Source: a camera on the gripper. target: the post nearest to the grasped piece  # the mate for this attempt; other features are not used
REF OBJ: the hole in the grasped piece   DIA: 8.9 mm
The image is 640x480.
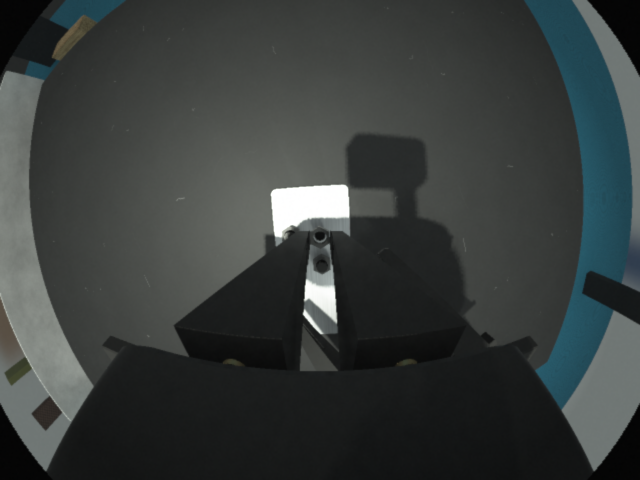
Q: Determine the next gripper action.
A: It's lined up and straight, so push it straight on.

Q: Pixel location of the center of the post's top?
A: [320, 235]

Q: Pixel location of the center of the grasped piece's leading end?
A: [319, 236]

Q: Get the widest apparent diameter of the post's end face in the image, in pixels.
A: 11

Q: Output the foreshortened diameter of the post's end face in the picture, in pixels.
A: 11

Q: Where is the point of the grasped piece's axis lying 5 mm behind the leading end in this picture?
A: [319, 237]

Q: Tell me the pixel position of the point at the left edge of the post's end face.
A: [314, 235]

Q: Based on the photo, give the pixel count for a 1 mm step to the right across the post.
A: 1.4

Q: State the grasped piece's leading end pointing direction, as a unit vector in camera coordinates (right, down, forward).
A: [0.00, -0.19, 0.98]

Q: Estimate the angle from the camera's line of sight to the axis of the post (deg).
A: 10.2

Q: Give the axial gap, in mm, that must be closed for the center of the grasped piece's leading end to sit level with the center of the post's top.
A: Unclear when looking along the axis: roughly 0 to 11 mm. A look from the side would settle it.

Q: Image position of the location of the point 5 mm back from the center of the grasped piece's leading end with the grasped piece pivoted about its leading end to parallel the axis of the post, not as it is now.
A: [319, 237]

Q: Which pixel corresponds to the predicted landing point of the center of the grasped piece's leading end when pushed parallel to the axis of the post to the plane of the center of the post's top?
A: [320, 235]
